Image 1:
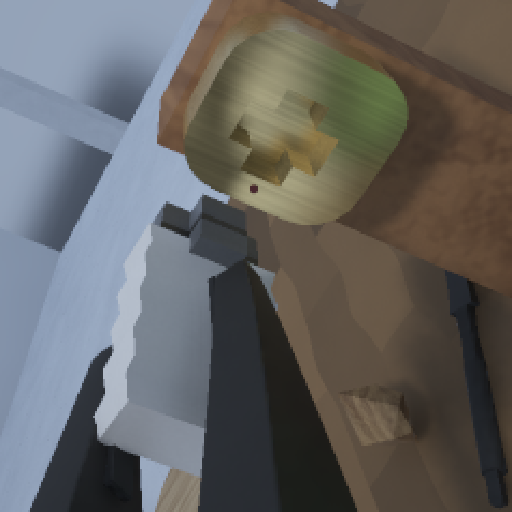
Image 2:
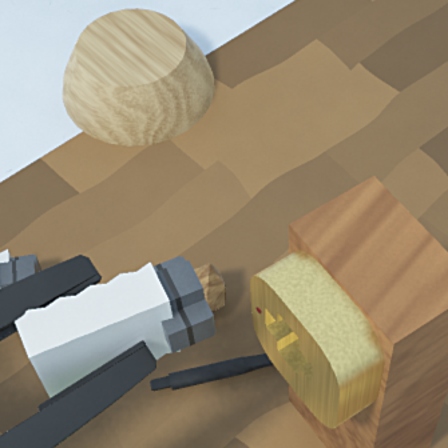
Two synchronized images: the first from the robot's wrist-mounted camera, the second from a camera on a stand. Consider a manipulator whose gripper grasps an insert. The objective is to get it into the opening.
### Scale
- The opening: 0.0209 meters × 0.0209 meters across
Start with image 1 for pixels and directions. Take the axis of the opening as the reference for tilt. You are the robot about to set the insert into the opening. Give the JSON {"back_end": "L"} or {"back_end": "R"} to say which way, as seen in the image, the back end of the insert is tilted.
{"back_end": "L"}
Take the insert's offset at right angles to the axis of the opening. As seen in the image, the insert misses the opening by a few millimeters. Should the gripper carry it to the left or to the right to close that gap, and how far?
To the right, 20 mm
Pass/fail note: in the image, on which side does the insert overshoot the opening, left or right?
Left
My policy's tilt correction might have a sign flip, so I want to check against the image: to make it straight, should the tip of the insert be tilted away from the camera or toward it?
The tip should be tilted away from the camera.
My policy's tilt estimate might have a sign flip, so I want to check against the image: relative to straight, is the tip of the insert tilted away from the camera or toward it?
The tip is tilted toward the camera.
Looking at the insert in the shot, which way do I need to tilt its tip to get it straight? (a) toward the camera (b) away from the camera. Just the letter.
b
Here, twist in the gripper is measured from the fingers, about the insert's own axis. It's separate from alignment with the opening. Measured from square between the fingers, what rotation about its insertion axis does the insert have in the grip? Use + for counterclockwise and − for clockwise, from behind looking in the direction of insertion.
26°
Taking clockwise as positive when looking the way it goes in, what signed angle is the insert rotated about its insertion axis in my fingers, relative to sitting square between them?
-26°
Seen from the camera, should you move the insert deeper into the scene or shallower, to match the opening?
Shallower
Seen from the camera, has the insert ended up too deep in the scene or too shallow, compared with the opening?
Too deep
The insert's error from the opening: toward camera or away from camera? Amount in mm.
Away from camera, 12 mm.
